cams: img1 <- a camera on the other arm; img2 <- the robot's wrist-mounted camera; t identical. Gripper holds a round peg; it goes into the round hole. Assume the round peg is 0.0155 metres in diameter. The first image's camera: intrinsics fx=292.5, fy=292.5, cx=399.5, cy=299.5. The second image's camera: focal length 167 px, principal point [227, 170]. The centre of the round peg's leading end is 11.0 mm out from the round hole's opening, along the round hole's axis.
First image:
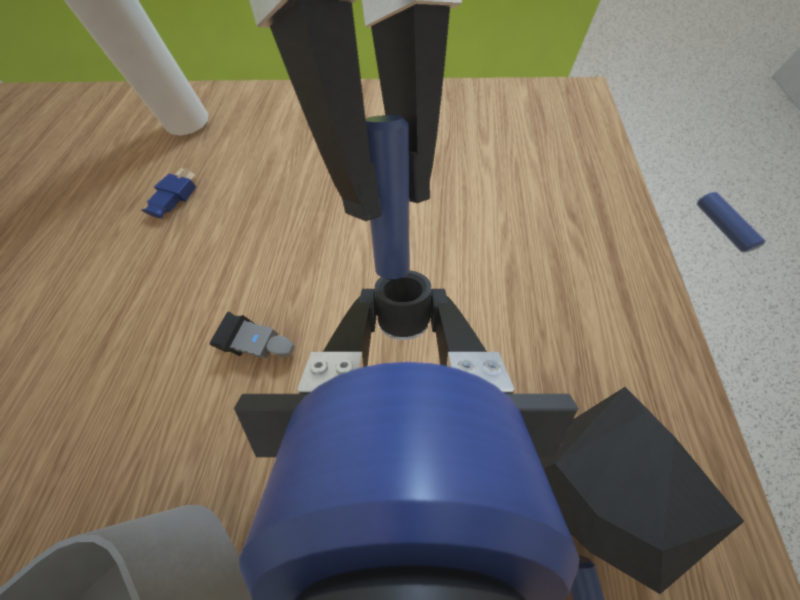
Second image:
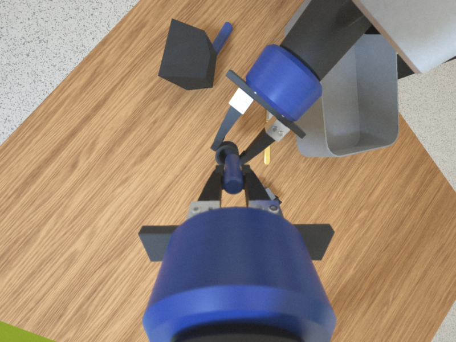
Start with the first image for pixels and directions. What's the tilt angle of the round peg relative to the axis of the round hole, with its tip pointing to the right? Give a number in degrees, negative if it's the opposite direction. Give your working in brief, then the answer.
Tip at [392, 271]
50 mm back along its center line: [385, 149]
If it were straight, that would be at [386, 149]
The difference has a component of 1.0 px to the left
At about 2.99 px/mm, that's 1.0 / 2.99 = 0.3 mm
Its tail end leans asin(0.3 / 50) = 0° that way
Final answer: 0
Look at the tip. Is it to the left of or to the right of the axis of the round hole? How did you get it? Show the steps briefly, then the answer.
Tip at [392, 271], round hole at [402, 286]
Gap along the axis ≈ 11.0 mm
Pushed straight in, it lands at [393, 290]
Its miss has a component of 9.4 px to the left
Scale that way ≈ 2.11 px/mm
Offset = 9.4 / 2.11 = 4.5 mm
Final answer: Left
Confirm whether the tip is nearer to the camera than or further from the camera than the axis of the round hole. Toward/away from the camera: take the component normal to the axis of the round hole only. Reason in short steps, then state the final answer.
The first image: tip at [392, 271], round hole at [402, 286]
The second image: tip at [232, 160], round hole at [227, 157]
Let g be the gap along the axis, d the offset away from the first image's camera, and s the offset to the right in the first image
s ≈ -4.5 mm
In the first image it looks 6.5 mm out along the axis: 0.78 g + 0.62 d + 0.01 s = 6.5
In the second image it looks 3.1 mm out along the axis: 0.31 g + 0.8 d - 0.51 s = 3.1
Solving: g = 11.0 mm, d = -3.2 mm
Final answer: Nearer
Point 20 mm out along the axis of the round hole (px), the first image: [402, 250]
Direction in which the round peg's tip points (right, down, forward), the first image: [0.03, 0.76, 0.65]
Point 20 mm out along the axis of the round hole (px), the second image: [227, 163]
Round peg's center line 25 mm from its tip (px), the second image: [232, 169]
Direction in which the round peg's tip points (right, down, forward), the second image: [0.01, -0.40, 0.92]
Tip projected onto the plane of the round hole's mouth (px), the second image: [232, 157]
